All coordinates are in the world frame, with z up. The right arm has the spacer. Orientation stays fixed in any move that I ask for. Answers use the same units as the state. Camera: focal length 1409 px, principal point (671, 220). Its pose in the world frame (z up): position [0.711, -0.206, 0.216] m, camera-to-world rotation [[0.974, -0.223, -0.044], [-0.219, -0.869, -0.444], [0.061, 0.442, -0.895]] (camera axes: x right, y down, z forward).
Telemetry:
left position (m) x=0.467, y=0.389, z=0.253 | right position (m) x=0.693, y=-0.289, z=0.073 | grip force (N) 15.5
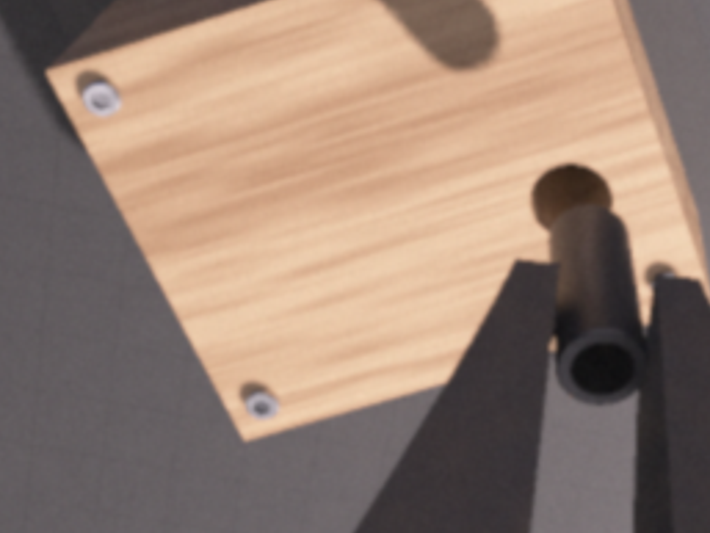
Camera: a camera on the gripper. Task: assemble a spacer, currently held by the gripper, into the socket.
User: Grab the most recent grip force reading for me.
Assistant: 15.5 N

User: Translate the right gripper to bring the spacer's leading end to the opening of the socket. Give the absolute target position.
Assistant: x=0.690, y=-0.292, z=0.054
